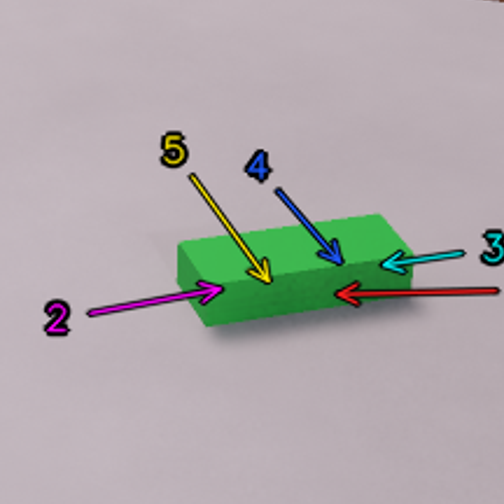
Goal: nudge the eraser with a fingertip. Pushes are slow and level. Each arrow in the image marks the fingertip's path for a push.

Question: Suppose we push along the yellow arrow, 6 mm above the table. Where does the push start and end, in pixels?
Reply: From (192, 176) to (268, 280)

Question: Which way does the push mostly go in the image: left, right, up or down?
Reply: down

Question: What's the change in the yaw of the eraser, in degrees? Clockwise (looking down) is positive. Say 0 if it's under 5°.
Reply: -26
